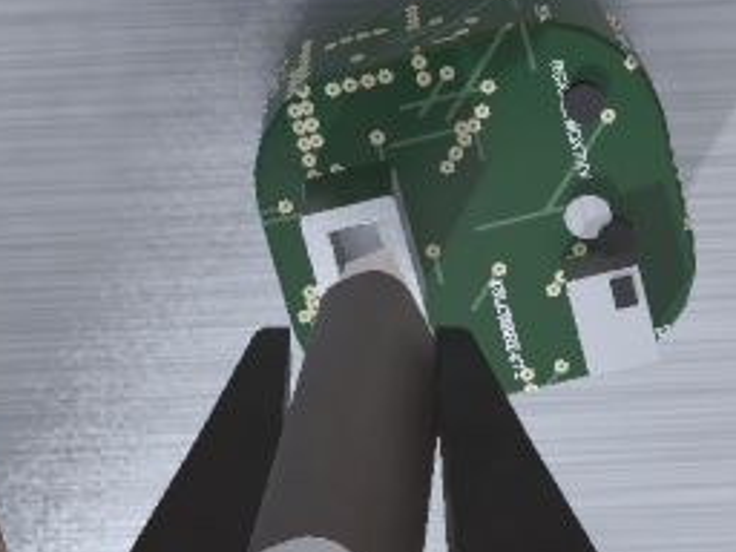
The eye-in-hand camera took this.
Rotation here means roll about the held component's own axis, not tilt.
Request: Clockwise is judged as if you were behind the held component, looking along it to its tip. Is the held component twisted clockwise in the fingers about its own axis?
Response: no
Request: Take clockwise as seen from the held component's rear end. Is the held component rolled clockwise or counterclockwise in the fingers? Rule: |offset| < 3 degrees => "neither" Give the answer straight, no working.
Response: counterclockwise
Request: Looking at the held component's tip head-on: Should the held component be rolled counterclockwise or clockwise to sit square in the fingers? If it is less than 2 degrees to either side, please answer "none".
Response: counterclockwise
